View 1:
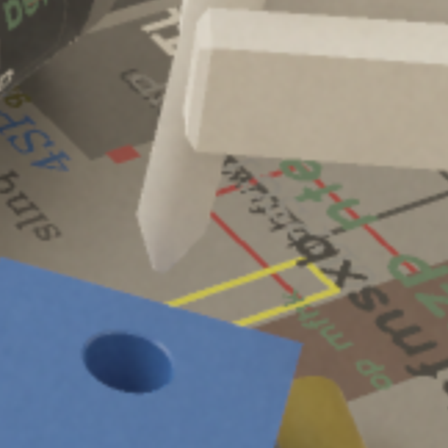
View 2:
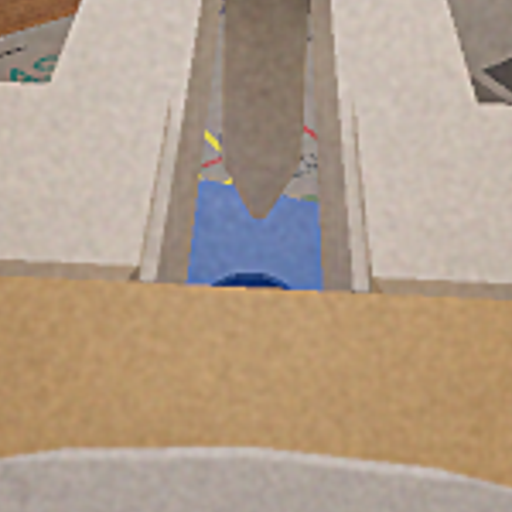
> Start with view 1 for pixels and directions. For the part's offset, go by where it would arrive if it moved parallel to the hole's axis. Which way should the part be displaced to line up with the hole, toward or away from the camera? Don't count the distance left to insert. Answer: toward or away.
toward

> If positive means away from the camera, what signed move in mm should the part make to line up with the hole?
-1.1 mm

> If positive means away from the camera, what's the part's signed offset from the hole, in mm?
+1.1 mm

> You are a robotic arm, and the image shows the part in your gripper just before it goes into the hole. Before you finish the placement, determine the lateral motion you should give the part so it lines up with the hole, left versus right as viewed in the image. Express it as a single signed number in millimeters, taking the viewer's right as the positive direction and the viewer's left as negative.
-1.6 mm
